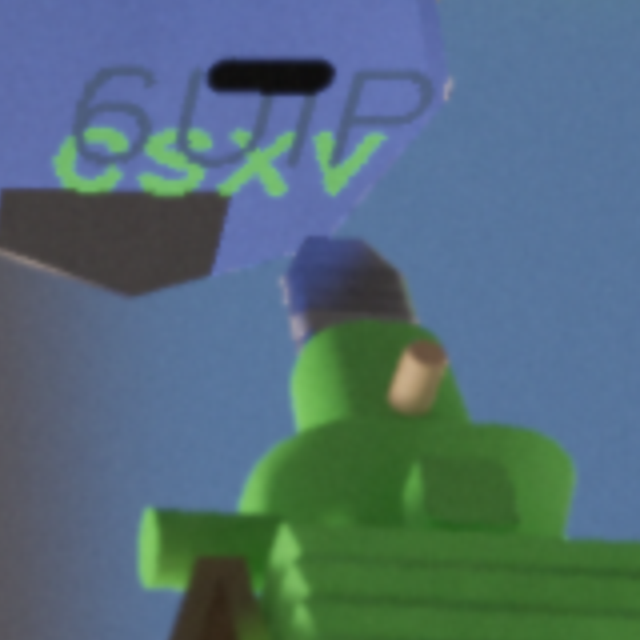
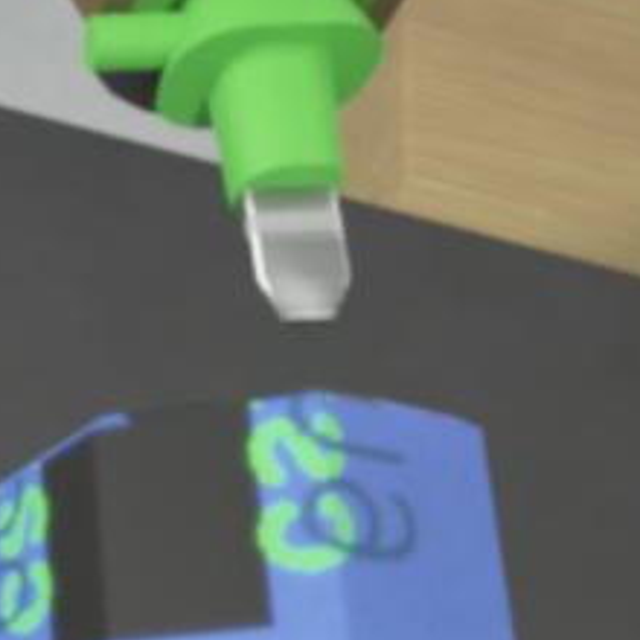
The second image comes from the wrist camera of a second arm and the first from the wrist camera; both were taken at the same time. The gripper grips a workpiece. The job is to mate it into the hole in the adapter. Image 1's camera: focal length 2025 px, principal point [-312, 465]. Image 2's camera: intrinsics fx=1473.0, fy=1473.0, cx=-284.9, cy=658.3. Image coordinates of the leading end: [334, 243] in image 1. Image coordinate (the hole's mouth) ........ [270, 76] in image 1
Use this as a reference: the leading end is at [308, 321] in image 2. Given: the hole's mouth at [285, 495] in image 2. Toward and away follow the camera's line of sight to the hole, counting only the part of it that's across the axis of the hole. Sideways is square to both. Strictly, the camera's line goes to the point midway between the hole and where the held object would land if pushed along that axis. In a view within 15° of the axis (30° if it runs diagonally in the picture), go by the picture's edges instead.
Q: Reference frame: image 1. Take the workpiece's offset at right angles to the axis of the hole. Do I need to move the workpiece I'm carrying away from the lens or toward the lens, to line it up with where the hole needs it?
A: I need to move it toward the lens.
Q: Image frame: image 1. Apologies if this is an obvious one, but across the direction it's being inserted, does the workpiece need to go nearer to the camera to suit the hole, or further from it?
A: nearer
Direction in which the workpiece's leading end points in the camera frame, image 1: [0.05, -0.72, 0.70]
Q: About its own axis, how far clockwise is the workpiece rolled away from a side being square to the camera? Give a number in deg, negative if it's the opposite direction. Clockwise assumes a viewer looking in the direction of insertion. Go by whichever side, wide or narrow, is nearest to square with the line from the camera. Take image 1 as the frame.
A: 24
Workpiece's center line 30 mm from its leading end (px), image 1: [412, 543]
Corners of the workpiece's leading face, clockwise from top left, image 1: [304, 235], [368, 238], [364, 251], [301, 248]
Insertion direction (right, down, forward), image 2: [0.00, 0.96, -0.27]
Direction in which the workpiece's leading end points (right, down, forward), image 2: [0.04, 0.96, -0.27]
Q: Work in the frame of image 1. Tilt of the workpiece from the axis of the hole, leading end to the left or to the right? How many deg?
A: Right, 2°
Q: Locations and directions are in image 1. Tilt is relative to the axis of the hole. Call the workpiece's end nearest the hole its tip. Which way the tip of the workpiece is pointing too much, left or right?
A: It points too much to the right.
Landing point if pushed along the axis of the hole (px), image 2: [328, 480]
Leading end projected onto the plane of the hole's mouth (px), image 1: [292, 115]
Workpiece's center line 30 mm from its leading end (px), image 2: [262, 50]
